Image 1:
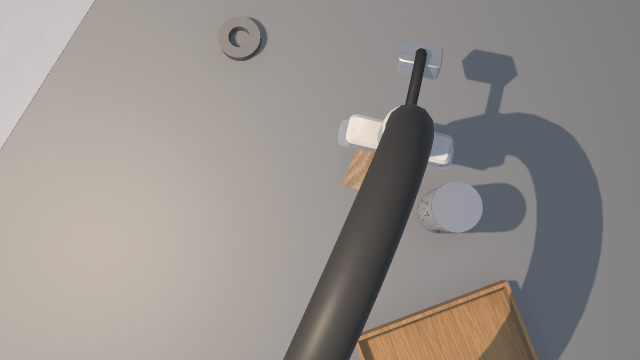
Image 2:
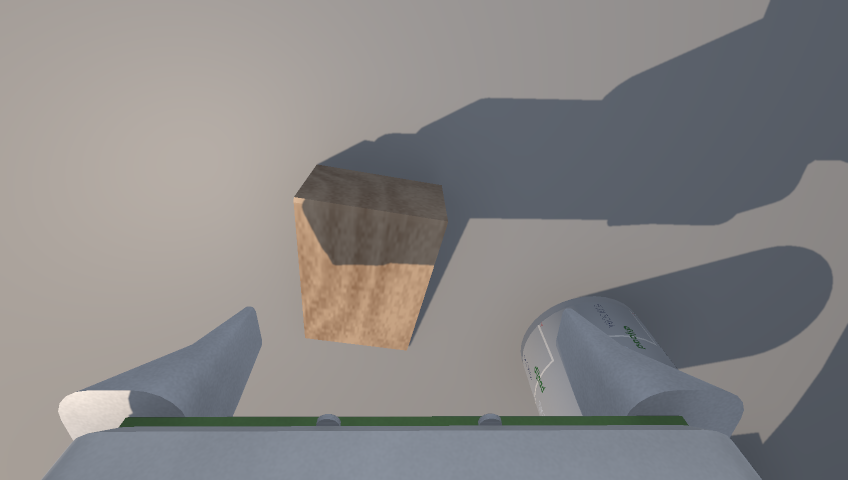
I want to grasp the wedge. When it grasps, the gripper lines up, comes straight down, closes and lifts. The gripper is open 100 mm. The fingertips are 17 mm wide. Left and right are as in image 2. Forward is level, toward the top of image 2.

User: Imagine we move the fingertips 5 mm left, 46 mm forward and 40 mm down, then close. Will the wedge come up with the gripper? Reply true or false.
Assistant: false

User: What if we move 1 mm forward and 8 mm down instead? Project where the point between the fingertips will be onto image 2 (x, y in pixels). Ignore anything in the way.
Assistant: [410, 308]

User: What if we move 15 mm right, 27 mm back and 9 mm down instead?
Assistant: [449, 366]
